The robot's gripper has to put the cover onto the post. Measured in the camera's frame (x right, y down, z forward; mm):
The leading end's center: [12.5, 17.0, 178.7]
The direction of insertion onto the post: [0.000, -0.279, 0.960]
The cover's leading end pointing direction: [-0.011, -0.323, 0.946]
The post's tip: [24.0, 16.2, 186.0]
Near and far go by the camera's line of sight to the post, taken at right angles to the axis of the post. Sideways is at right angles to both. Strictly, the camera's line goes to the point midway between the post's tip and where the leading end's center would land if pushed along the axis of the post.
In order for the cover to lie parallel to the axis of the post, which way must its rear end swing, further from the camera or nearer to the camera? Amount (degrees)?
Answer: Nearer, 3°
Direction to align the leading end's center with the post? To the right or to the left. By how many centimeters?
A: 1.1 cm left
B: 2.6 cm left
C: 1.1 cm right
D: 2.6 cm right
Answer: C
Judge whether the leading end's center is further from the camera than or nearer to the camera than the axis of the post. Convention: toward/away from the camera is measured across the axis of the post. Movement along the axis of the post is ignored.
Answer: Nearer
